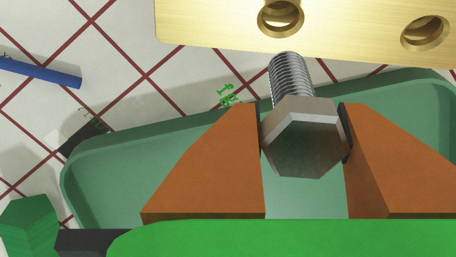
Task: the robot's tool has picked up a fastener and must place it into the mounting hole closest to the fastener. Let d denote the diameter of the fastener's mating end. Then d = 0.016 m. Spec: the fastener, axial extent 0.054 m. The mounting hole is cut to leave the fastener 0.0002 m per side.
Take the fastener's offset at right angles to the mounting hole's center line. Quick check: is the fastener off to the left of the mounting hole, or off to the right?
It's off to the right.

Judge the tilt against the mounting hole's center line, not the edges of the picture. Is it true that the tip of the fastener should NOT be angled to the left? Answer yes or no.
yes

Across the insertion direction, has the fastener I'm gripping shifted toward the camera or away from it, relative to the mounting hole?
It has shifted away from the camera.

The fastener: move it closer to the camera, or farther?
Closer

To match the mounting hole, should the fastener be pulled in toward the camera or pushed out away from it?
Pulled in

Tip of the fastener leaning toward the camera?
No
